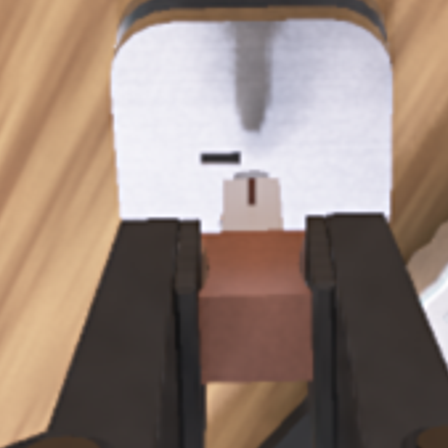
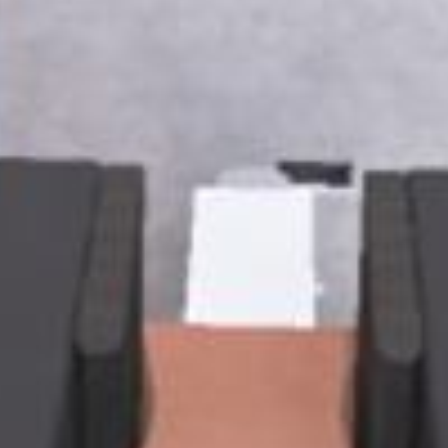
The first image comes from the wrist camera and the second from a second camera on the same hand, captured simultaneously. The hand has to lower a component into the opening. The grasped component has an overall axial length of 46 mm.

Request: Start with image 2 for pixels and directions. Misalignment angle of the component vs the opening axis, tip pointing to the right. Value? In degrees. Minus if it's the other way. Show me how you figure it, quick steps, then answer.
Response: Tip at (254, 171)
30 mm back along its center line: (247, 406)
If it were straight, that would be at (263, 235)
The difference has a component of 15.9 px to the left
At about 22.76 px/mm, that's 15.9 / 22.76 = 0.7 mm
Its tail end leans asin(0.7 / 30) = 1° that way, so its tip points to the right
Answer: 1
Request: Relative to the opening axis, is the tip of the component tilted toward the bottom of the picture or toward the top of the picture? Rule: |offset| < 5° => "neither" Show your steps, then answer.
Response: Tip at (254, 171)
30 mm back along its center line: (247, 406)
If it were straight, that would be at (263, 235)
The difference has a component of 174.4 px toward the bottom of the picture
At about 22.57 px/mm, that's 174.4 / 22.57 = 7.7 mm
Its tail end leans asin(7.7 / 30) = 15° that way, so its tip points toward the top of the picture
Answer: up
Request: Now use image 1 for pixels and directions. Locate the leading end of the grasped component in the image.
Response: (251, 172)
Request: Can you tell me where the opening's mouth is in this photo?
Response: (220, 158)
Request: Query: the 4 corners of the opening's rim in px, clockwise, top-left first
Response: (200, 153), (239, 153), (239, 163), (201, 164)
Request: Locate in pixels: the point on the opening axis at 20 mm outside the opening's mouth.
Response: (216, 266)
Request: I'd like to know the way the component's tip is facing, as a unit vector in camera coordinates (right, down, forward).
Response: [-0.02, -0.26, 0.97]
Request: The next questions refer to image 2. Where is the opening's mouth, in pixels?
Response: (314, 174)
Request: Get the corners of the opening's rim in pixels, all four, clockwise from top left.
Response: (276, 161), (353, 163), (352, 187), (276, 186)
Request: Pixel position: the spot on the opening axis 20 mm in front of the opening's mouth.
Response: (329, 214)
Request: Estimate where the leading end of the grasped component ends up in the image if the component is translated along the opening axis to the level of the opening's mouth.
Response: (253, 167)
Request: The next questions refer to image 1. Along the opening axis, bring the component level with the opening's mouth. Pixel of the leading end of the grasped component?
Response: (251, 160)
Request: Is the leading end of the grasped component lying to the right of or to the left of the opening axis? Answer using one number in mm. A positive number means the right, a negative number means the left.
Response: 3.4
